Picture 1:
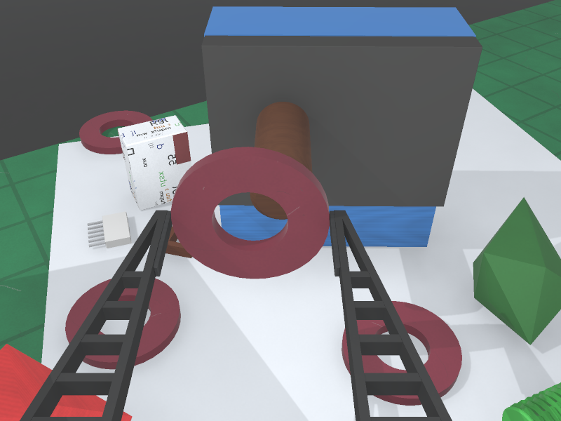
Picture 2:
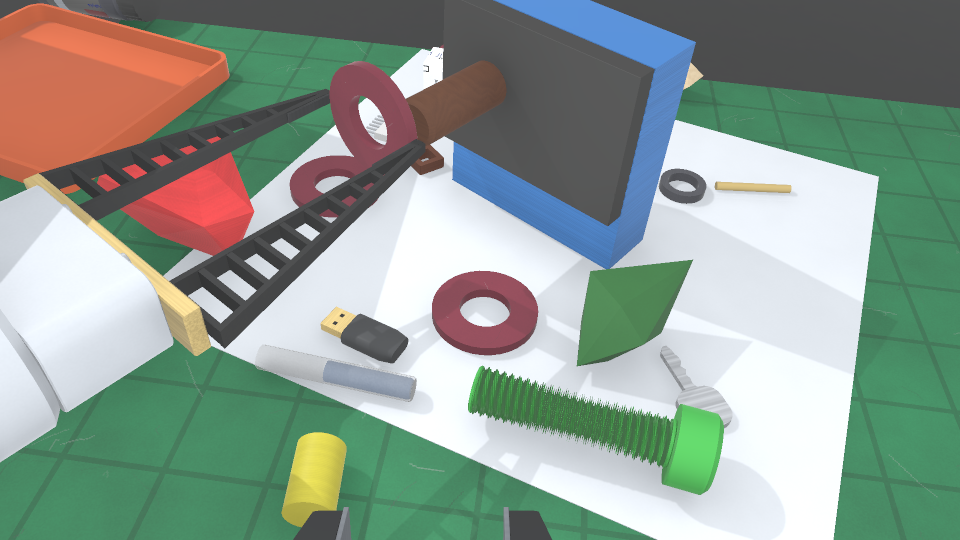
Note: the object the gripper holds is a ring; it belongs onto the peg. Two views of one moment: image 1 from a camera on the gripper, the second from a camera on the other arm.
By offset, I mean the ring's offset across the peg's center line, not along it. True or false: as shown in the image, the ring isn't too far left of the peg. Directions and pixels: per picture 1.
False
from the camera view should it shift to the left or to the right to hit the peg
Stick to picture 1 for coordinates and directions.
to the right
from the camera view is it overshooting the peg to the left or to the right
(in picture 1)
to the left
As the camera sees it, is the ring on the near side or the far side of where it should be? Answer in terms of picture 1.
the near side
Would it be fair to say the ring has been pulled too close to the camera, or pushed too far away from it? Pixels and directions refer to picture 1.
pulled
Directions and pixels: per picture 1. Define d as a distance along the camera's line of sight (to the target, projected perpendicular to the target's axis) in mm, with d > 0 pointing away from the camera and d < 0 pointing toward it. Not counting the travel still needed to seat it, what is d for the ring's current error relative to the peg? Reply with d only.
-3.3
